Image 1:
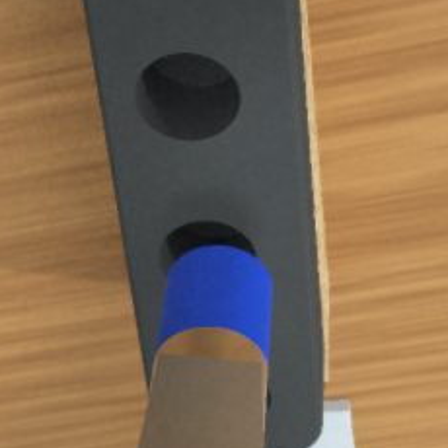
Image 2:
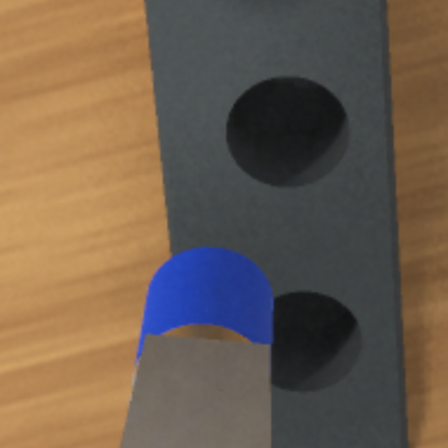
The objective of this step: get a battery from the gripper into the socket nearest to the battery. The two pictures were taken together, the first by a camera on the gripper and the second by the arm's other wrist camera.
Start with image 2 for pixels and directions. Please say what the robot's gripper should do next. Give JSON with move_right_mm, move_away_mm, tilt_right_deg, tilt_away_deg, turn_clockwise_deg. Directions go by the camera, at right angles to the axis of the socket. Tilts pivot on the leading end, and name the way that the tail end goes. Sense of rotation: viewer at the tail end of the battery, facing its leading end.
{"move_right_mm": 8.3, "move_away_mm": 0.3, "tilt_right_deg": 0, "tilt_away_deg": 0, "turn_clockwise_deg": 0}
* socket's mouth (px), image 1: (187, 97)
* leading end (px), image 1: (219, 284)
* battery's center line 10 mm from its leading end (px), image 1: (214, 336)
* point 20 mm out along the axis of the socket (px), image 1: (175, 172)
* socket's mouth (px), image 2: (287, 132)
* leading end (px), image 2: (210, 300)
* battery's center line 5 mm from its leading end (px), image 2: (207, 324)
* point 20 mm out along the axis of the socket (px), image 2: (286, 203)
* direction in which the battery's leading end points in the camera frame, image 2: [-0.03, -0.35, 0.94]
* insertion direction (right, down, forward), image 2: [-0.03, -0.35, 0.94]
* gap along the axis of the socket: 43.8 mm
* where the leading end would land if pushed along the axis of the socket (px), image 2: (227, 127)
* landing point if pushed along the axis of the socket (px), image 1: (238, 102)
